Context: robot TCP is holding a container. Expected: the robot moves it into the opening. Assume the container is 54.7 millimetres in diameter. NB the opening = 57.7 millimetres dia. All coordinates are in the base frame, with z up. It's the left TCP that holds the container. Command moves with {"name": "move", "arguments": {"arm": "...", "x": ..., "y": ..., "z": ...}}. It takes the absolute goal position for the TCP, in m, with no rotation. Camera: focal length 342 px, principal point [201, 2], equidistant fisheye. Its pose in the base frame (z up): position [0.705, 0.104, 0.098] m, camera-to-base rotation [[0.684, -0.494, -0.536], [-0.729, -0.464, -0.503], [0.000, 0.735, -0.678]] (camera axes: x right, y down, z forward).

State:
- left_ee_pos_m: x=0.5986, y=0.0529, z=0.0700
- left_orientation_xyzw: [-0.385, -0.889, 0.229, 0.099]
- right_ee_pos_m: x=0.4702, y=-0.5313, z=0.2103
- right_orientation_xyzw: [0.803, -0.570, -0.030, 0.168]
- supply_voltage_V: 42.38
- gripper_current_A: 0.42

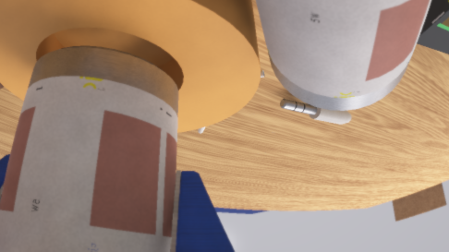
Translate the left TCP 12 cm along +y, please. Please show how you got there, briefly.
Now at x=0.5986, y=0.0529, z=0.0700
Move by x=0.0000, y=0.1200, z=0.0000
x: 0.5986 + 0.0000 = 0.5986
y: 0.0529 + 0.1200 = 0.1729
z: 0.0700 + 0.0000 = 0.0700
Answer: {"name": "move", "arguments": {"arm": "left", "x": 0.5986, "y": 0.1729, "z": 0.0700}}
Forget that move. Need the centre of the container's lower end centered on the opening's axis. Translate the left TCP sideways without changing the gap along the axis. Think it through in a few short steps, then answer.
Now at x=0.5986, y=0.0529, z=0.0700
Move by x=-0.0006, y=-0.0006, z=0.0000
x: 0.5986 - 0.0006 = 0.5980
y: 0.0529 - 0.0006 = 0.0523
z: 0.0700 + 0.0000 = 0.0700
Answer: {"name": "move", "arguments": {"arm": "left", "x": 0.5980, "y": 0.0523, "z": 0.0700}}
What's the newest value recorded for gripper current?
0.42 A
